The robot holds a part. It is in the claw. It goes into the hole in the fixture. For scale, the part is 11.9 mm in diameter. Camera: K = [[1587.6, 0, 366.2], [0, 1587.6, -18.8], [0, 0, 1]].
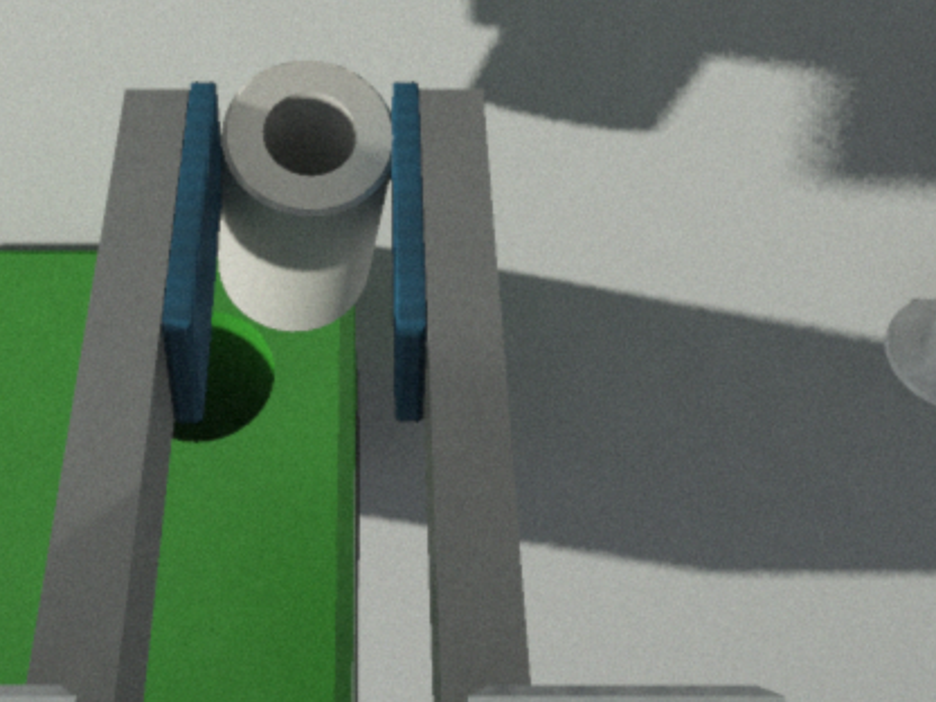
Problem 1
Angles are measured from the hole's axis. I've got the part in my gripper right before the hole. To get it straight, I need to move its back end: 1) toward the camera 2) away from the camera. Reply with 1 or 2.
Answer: 2
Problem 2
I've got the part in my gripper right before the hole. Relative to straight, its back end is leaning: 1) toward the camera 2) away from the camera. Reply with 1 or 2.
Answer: 1
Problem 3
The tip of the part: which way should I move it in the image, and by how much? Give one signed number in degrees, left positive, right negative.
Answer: -4°
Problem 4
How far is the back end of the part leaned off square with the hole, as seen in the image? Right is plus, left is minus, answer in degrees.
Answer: 4°
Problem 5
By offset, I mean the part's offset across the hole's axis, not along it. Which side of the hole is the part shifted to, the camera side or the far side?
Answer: The camera side, 6.8 mm.
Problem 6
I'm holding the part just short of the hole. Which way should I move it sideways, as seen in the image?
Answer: Left.
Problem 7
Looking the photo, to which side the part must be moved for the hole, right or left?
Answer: Left
